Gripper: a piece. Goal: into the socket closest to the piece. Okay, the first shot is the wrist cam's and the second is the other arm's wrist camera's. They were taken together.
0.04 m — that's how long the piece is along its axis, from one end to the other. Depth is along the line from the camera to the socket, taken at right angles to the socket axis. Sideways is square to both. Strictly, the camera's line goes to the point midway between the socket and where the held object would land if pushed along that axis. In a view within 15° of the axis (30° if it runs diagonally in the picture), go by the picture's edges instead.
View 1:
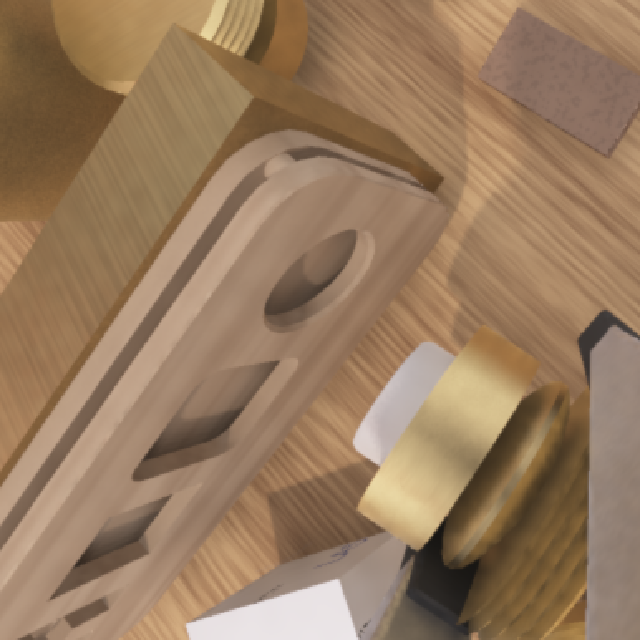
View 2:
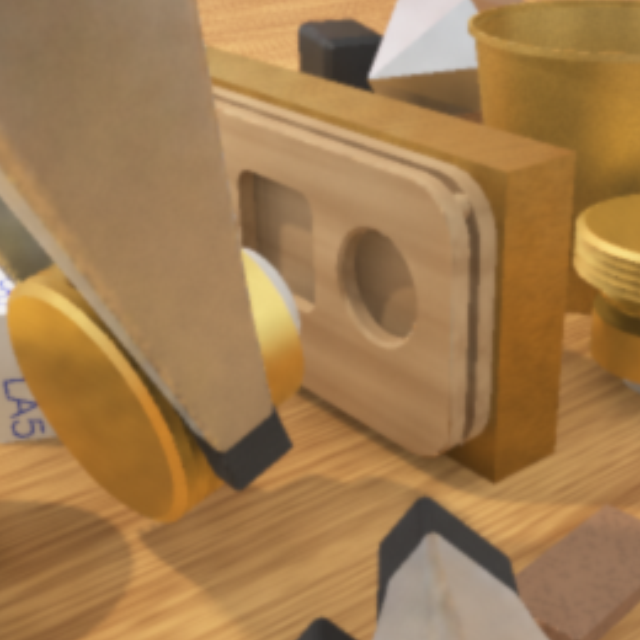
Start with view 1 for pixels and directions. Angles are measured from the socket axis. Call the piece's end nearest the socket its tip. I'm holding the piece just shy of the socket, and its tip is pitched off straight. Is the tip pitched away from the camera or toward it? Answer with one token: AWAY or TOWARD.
TOWARD
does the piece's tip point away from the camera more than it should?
no
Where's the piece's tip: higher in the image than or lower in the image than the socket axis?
Lower
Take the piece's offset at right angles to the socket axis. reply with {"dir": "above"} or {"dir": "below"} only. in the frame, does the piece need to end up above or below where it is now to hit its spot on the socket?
{"dir": "above"}
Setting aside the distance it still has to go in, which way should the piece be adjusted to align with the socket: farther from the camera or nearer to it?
Farther
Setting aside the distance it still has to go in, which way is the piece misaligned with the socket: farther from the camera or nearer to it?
Nearer
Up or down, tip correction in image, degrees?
Up 10°
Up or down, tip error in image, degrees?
Down 10°
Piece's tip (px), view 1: (391, 391)
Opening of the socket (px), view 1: (322, 282)
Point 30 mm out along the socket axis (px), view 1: (433, 391)
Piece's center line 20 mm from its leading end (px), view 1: (486, 456)
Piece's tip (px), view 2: (260, 297)
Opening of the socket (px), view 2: (375, 288)
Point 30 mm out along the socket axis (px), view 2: (252, 330)
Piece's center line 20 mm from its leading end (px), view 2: (179, 350)
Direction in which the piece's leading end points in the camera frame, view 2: [0.67, -0.50, 0.55]
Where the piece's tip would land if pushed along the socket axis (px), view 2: (363, 263)
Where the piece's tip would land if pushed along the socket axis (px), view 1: (297, 297)
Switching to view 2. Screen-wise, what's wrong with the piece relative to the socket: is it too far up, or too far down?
It's too far up on the screen.
